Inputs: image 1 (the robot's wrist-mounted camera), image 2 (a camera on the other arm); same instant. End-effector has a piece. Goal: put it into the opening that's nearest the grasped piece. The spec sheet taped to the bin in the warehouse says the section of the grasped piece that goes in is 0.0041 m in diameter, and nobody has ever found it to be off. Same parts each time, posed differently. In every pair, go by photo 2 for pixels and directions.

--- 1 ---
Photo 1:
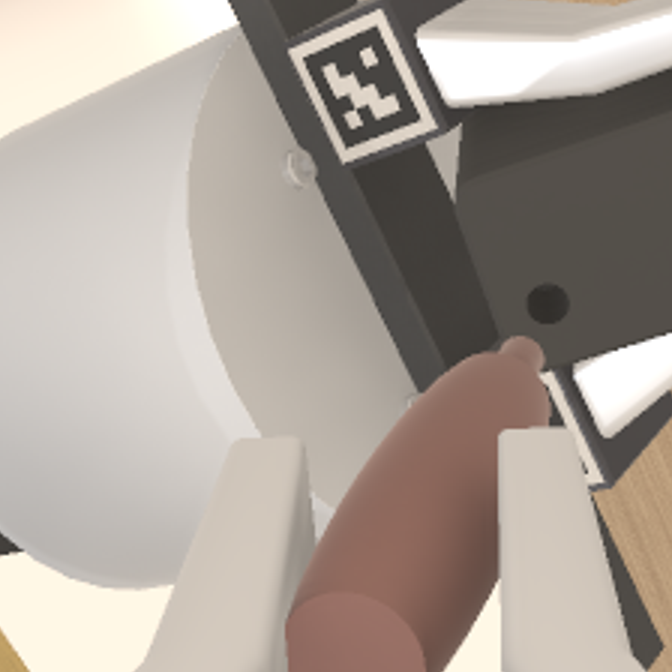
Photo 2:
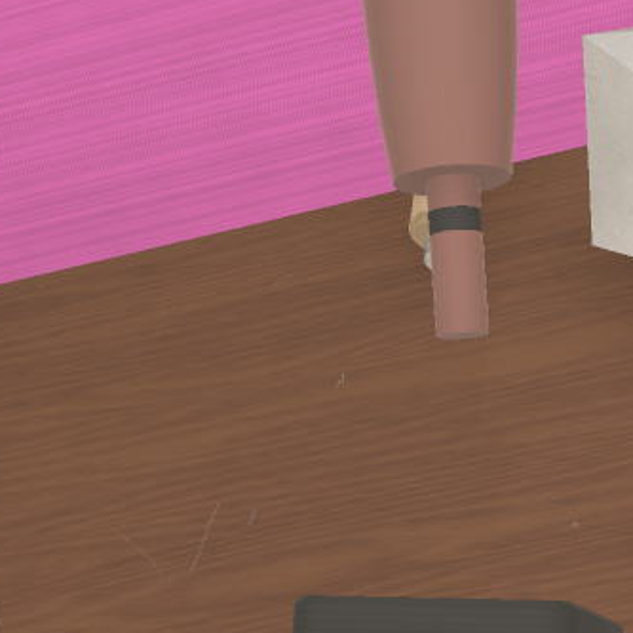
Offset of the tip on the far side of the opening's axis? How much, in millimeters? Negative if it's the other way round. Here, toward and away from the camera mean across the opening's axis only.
-1.7
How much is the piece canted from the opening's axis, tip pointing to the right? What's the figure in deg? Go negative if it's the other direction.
+6
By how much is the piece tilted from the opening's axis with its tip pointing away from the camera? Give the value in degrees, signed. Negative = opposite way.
+10
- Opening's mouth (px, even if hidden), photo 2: (491, 602)
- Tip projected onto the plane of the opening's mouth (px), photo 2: (454, 600)

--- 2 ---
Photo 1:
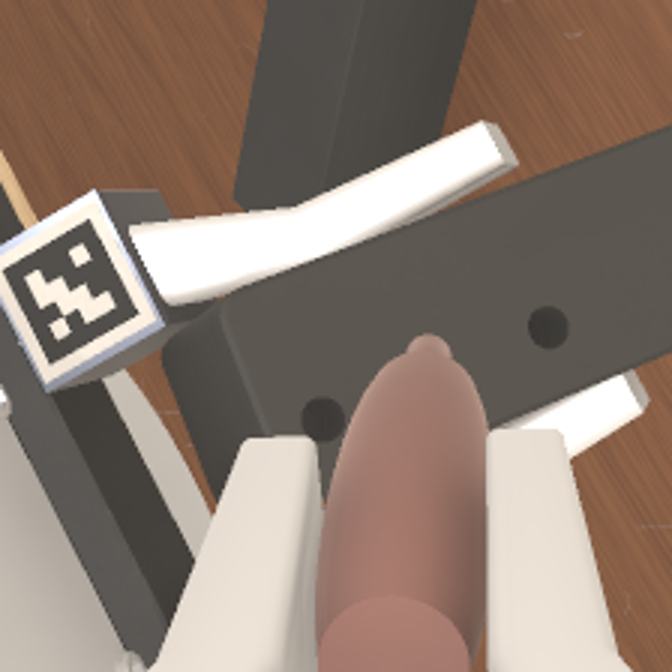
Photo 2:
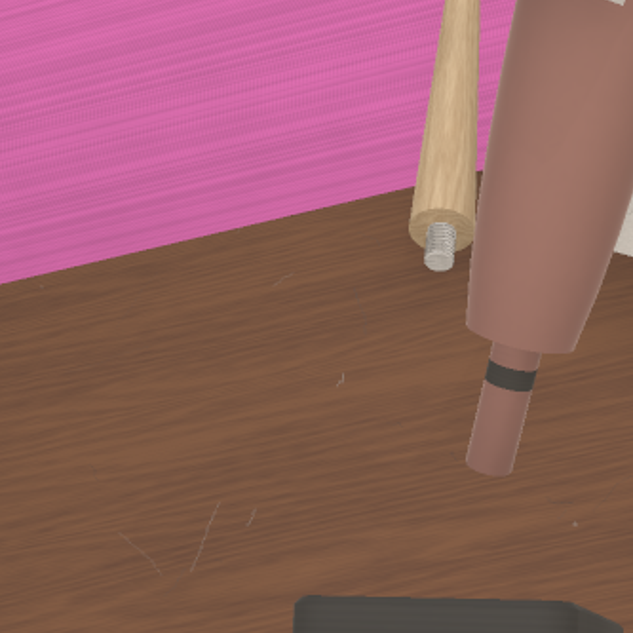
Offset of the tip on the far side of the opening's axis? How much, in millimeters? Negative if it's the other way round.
+8.5
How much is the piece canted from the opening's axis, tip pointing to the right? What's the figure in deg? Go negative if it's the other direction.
-11
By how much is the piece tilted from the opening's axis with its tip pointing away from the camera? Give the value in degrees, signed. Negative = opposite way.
+30
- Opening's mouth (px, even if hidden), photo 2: (491, 602)
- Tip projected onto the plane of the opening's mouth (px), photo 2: (484, 606)

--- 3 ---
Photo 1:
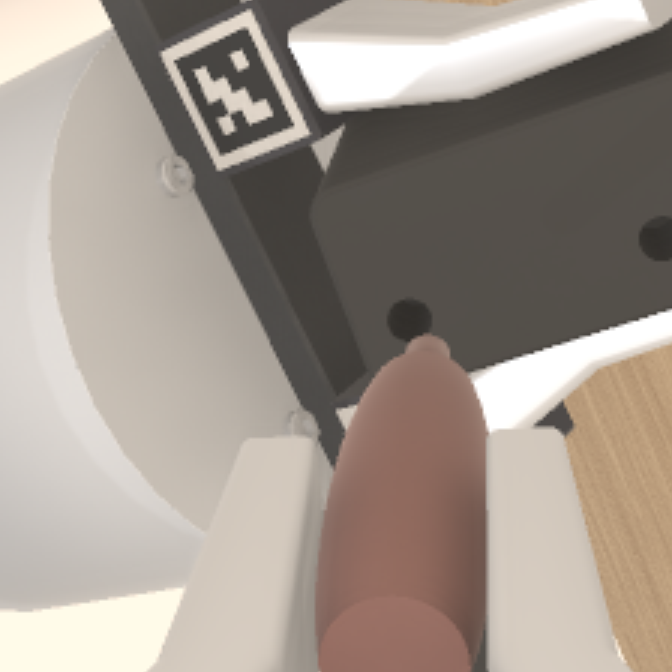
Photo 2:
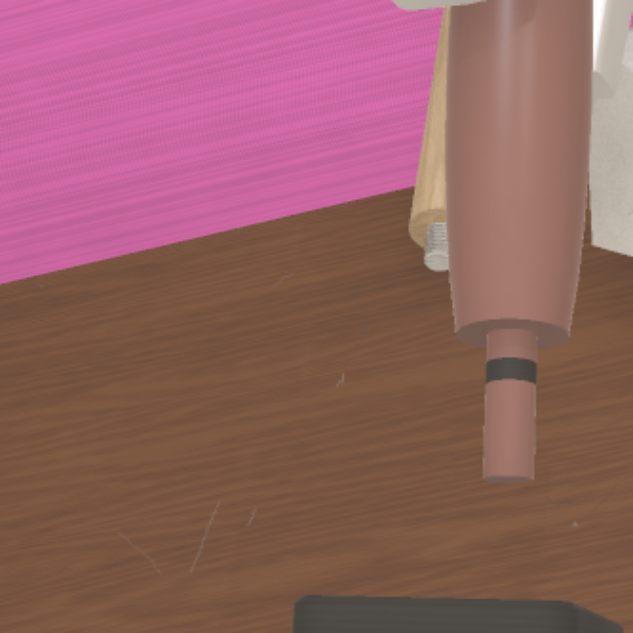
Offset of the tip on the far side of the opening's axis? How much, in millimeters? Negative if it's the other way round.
+1.8
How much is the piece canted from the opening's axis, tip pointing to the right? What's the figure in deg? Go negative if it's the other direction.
0
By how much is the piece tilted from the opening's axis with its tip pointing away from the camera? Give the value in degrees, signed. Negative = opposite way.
0
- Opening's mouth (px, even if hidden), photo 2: (491, 602)
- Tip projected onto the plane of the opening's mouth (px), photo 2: (505, 603)

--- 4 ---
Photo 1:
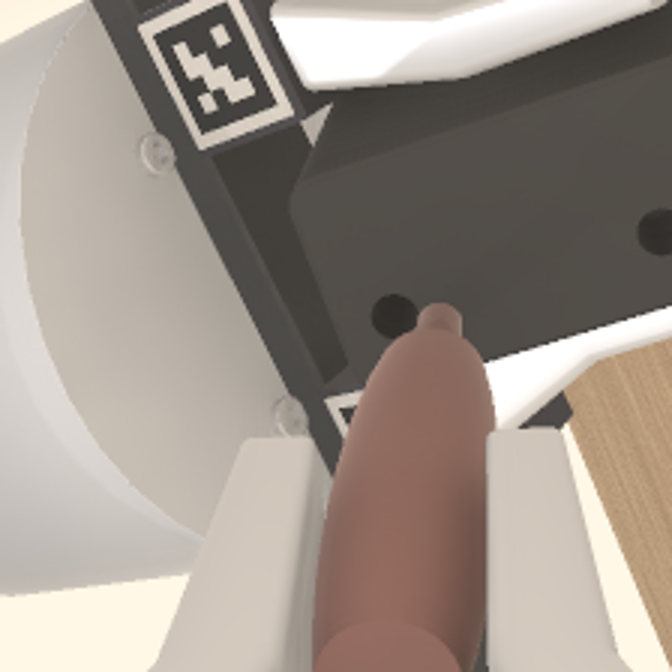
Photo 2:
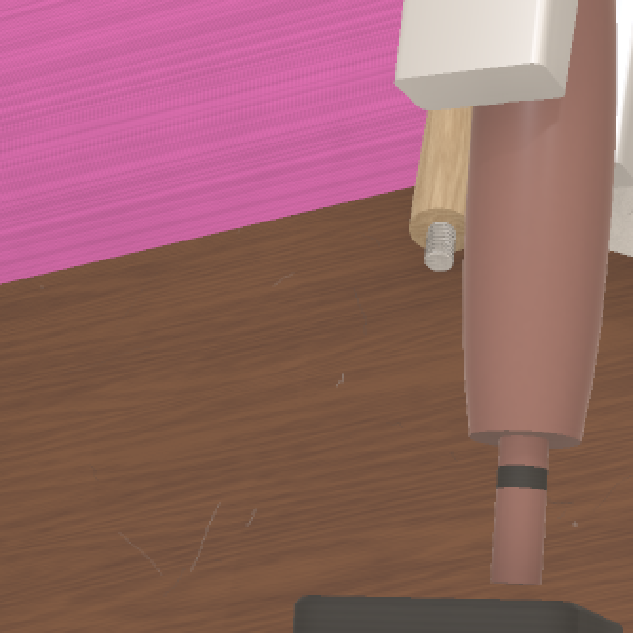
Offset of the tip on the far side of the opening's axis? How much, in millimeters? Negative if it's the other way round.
+3.7
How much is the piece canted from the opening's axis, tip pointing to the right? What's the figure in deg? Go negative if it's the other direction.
-2
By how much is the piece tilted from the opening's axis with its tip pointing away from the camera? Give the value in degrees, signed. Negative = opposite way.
+2
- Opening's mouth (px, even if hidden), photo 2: (491, 602)
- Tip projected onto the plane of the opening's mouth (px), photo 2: (515, 604)

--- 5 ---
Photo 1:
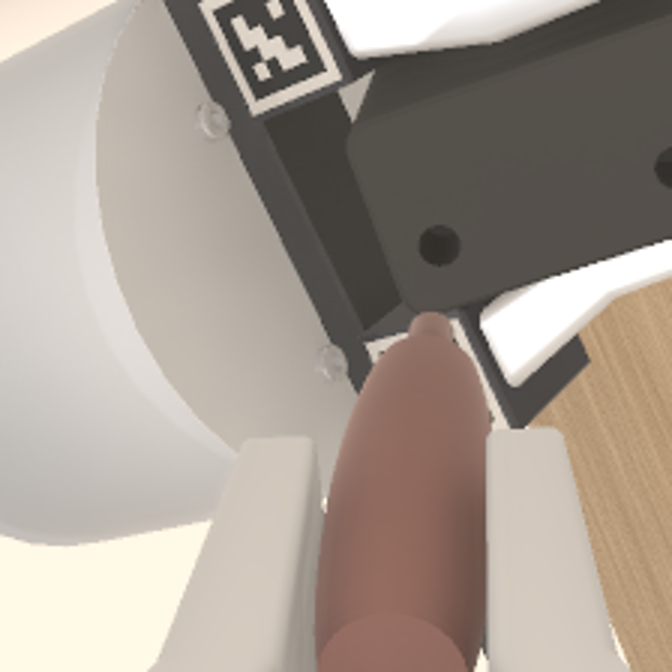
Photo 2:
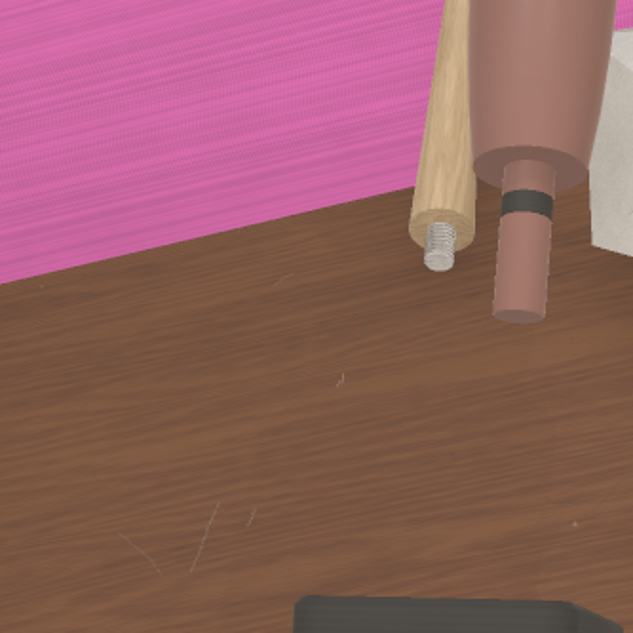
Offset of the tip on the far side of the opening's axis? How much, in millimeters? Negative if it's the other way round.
-0.8
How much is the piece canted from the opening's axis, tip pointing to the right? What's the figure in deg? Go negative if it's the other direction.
-3
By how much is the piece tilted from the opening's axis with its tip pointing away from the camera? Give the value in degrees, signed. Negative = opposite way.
+2
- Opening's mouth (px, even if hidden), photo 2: (491, 602)
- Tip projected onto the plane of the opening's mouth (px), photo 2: (511, 602)

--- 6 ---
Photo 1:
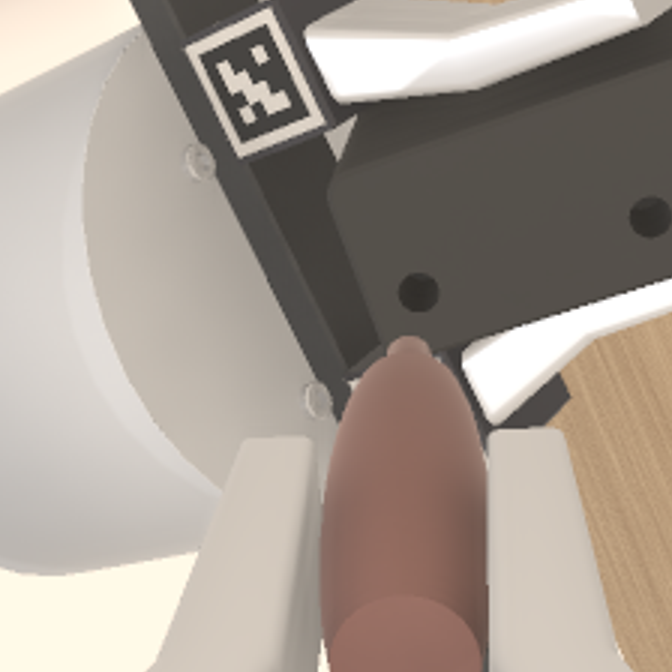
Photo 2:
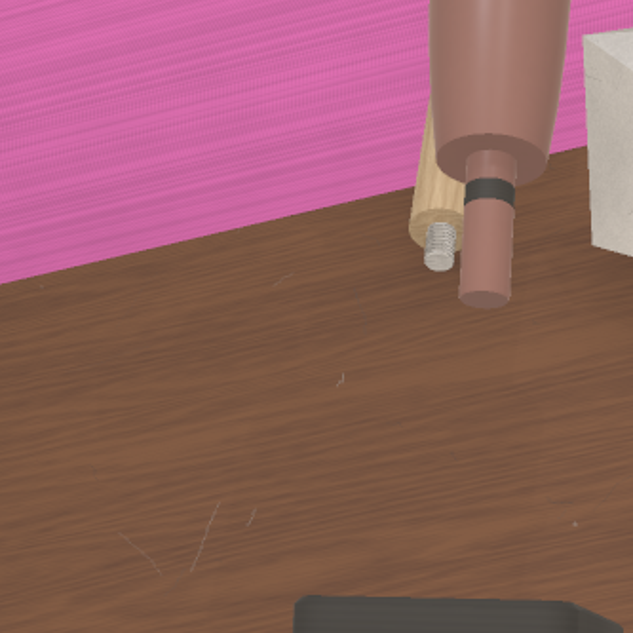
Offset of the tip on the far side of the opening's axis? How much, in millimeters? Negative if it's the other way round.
+0.9
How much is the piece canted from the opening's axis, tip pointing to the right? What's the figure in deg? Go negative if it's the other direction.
-1
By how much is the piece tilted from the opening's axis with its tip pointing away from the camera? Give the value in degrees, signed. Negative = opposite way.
-2
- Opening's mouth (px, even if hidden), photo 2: (491, 602)
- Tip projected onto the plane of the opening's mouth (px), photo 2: (475, 602)
